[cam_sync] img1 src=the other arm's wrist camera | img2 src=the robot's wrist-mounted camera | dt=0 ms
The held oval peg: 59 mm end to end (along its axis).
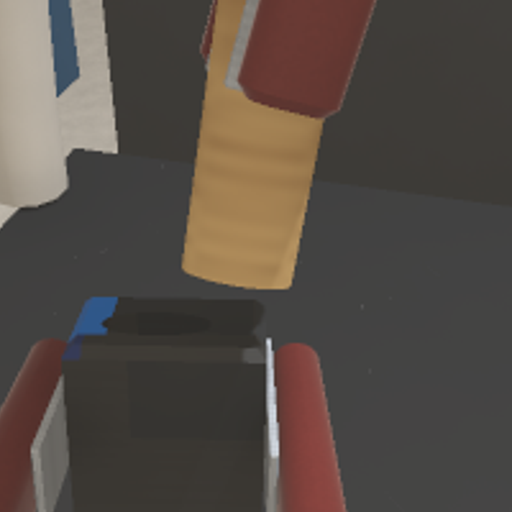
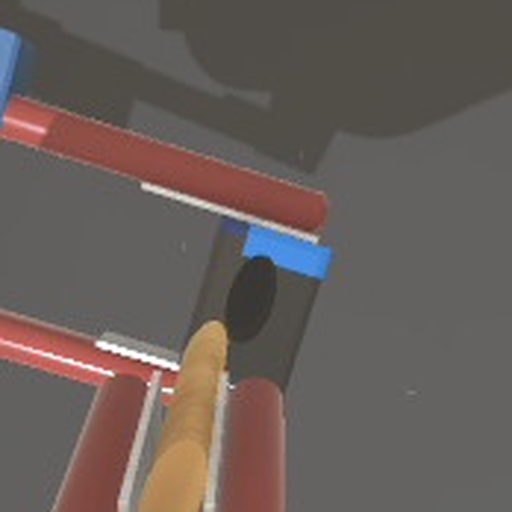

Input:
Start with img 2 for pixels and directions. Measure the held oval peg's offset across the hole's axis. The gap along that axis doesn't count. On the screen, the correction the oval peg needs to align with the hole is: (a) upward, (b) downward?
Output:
(a) upward

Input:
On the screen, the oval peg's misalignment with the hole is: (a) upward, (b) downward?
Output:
(b) downward

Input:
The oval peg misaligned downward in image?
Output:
Yes

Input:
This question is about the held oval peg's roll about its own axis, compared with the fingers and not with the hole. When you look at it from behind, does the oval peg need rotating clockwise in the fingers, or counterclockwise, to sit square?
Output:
counterclockwise

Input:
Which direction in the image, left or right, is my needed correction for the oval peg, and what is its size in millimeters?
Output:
Right, 9.6 mm

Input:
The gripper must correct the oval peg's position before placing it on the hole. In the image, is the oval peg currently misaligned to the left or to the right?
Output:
To the left

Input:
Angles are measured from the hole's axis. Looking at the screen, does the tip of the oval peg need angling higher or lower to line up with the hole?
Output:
Lower

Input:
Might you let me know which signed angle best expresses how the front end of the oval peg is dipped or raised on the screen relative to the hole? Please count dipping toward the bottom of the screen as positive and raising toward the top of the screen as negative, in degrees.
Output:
-7°

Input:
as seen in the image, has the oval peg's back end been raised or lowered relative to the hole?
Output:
it's been lowered.

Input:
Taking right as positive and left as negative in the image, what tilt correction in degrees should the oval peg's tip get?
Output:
-3°

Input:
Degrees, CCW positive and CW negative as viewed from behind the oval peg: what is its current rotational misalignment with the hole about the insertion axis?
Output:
-3°

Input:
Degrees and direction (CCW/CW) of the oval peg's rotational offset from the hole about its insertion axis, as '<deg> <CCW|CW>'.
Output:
3 CW

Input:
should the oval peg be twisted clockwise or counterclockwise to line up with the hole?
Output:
counterclockwise
